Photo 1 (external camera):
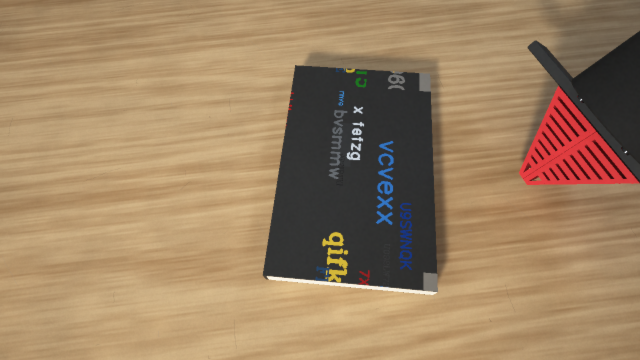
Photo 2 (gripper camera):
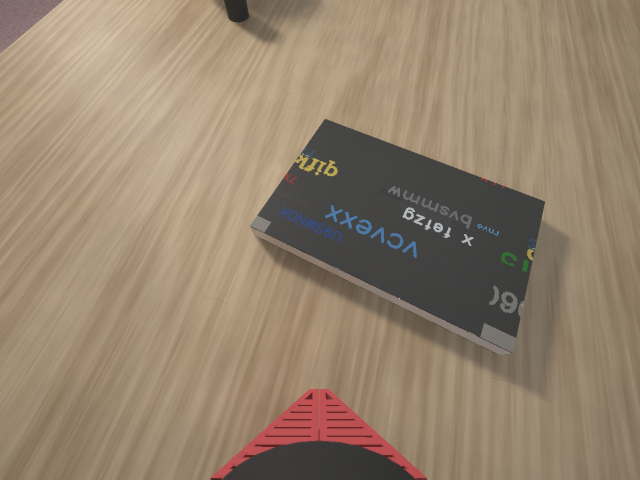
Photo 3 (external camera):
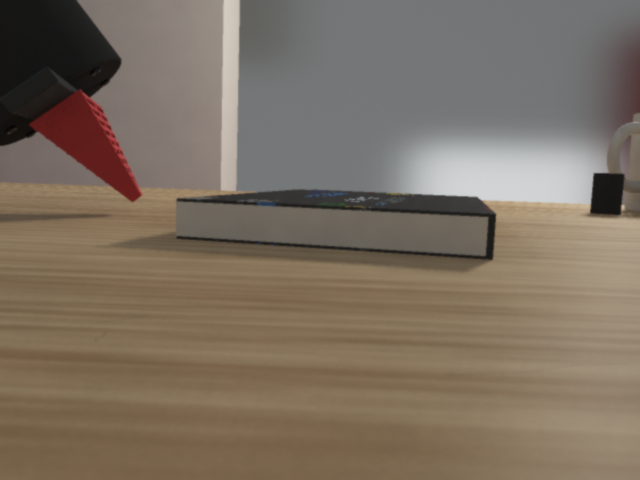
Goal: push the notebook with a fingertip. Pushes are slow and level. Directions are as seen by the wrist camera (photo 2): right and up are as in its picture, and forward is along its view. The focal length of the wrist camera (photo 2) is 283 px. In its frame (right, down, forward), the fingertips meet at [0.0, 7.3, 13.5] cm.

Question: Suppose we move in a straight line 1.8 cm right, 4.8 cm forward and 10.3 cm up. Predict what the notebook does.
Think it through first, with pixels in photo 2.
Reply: The push goes from [319, 393] to [346, 194].
In photo 2, it goes mostly up.
The center of mass is at [398, 218].
The push's line passes left of the center of mass.
Pushing up, left of the center of mass, turns it clockwise.
Answer: It slides, and turns clockwise by about 30° (seen from above).
